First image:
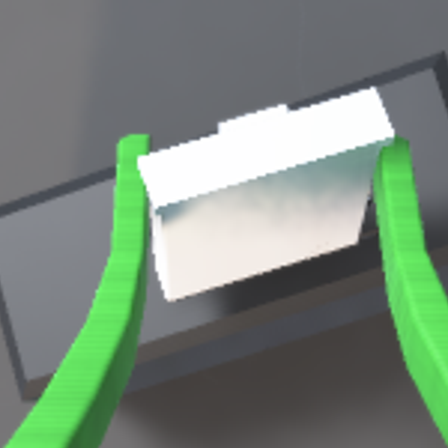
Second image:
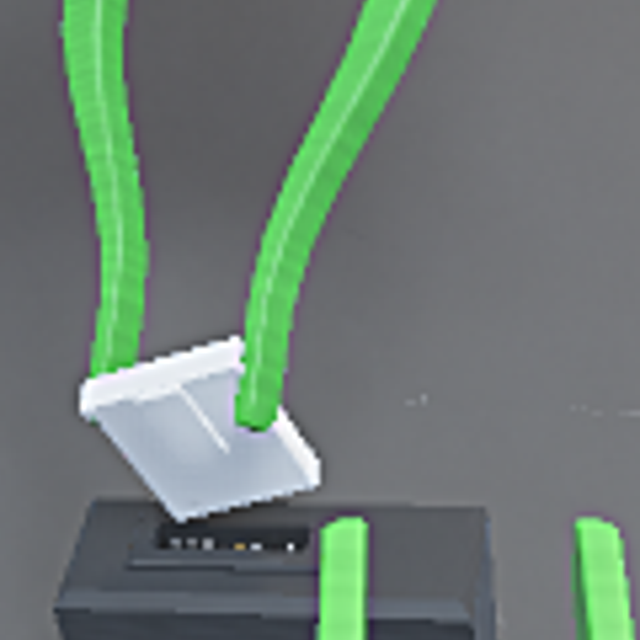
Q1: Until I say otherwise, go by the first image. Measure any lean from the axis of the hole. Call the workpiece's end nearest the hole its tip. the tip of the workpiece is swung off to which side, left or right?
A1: left
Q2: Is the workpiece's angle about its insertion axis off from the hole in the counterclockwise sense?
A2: Yes.
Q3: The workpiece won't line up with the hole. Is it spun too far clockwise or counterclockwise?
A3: It's spun 3.3° too far counterclockwise.
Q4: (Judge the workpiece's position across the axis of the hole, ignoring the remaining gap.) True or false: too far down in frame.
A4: True
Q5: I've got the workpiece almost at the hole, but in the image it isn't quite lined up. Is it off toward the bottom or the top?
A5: bottom
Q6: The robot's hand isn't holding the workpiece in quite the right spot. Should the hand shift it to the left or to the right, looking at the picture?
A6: It should shift it to the right.
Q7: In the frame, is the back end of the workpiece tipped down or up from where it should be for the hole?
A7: up
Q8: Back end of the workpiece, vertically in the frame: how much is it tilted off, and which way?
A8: 16.2°, up
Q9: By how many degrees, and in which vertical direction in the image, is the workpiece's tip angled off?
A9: 16.2° down
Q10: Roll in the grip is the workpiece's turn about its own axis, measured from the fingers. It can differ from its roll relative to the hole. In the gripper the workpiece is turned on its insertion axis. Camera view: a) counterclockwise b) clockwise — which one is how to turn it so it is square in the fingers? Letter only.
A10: b
